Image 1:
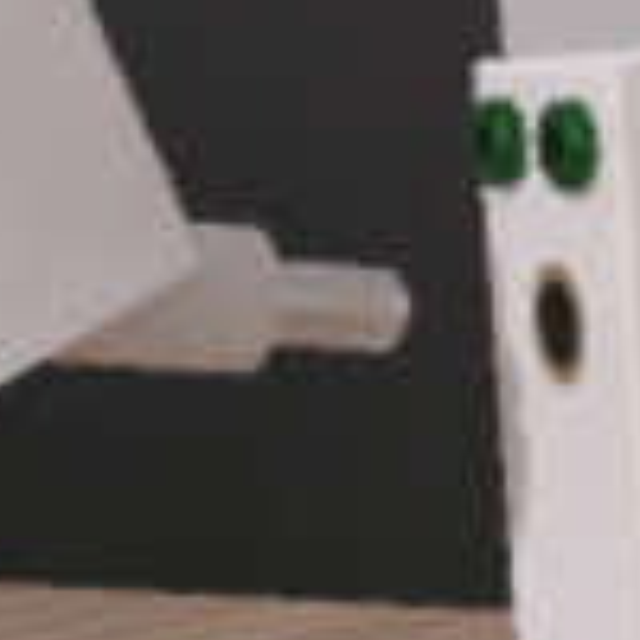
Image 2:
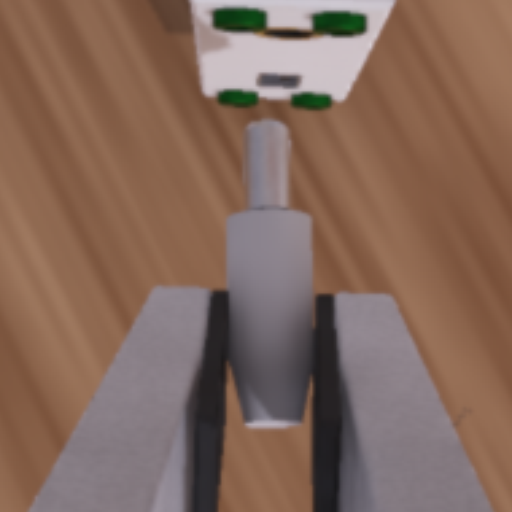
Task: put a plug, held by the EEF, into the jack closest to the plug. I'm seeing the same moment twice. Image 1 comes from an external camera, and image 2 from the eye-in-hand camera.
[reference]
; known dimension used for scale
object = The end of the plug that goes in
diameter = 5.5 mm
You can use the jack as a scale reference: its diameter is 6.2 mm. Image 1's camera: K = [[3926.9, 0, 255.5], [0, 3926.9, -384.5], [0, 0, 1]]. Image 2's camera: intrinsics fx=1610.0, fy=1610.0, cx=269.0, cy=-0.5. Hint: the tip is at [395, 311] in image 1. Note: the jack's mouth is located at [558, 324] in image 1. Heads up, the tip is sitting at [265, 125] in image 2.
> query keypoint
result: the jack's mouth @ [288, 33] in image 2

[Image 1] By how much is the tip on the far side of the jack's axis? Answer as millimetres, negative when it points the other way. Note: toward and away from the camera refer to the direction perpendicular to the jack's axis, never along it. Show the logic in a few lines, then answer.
Image 1: tip at [395, 311], jack at [558, 324]
Image 2: tip at [265, 125], jack at [288, 33]
Let g be the gap along the axis, d the offset away from image 1's camera, and s the offset downward in image 1
s ≈ -2.1 mm
In image 1 it looks 10.9 mm out along the axis: 0.9 g + 0.43 d = 10.9
In image 2 it looks -2.2 mm across the axis (right is positive): -1.0 d + 0.07 s = -2.2
Solving: g = 11.1 mm, d = 2.1 mm
=> 2.1
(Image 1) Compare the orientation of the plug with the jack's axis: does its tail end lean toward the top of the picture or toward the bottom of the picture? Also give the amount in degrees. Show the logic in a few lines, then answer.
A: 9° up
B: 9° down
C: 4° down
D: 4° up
Tip at [395, 311]
10 mm back along its center line: [262, 301]
If it were straight, that would be at [258, 326]
The difference has a component of 24.2 px toward the top of the picture
At about 15.18 px/mm, that's 24.2 / 15.18 = 1.6 mm
Its tail end leans asin(1.6 / 10) = 9° that way, so its tip points toward the bottom of the picture
=> A
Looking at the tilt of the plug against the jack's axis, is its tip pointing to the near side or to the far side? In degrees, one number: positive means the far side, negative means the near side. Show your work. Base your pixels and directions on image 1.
If it were straight, the plug would be seen about 67° from end-on
It's seen about 63° from end-on
Its tail end leans 67 - 63 = 4° to the near side, so its tip points to the far side
=> 4
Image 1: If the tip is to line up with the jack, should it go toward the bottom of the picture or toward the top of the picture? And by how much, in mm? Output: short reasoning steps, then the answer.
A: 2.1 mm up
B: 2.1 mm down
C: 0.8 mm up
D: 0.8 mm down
Tip at [395, 311], jack at [558, 324]
Gap along the axis ≈ 11.1 mm
Pushed straight in, it lands at [542, 295]
Its miss has a component of 30.7 px toward the top of the picture
Scale that way ≈ 14.81 px/mm
Offset = 30.7 / 14.81 = 2.1 mm
=> B
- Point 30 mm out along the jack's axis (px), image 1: [147, 370]
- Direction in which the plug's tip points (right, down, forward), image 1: [0.90, 0.14, 0.41]
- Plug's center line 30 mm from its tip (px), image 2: [272, 391]
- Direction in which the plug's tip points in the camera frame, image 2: [-0.03, -0.94, 0.35]
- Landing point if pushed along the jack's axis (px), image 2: [269, 30]
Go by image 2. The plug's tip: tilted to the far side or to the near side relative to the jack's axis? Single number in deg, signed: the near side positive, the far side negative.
-9
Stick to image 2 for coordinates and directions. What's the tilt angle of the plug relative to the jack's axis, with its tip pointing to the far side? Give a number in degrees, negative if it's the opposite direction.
9
